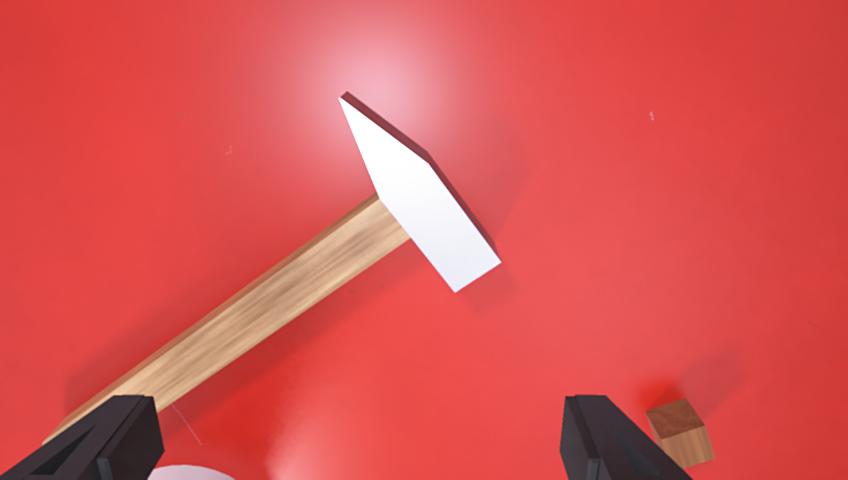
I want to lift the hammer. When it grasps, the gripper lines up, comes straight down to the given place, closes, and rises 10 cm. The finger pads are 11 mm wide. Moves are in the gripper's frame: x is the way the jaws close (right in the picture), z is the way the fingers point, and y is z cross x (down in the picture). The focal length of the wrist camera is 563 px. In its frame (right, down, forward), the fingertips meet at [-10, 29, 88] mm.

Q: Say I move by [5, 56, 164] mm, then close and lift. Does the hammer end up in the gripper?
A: No

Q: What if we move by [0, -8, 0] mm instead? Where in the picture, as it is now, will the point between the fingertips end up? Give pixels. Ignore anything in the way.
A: [358, 382]

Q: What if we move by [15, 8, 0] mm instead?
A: [455, 465]

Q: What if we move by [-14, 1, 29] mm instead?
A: [306, 334]

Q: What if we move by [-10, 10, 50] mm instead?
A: [342, 323]

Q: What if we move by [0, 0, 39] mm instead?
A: [379, 306]

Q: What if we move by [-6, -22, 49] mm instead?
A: [354, 200]
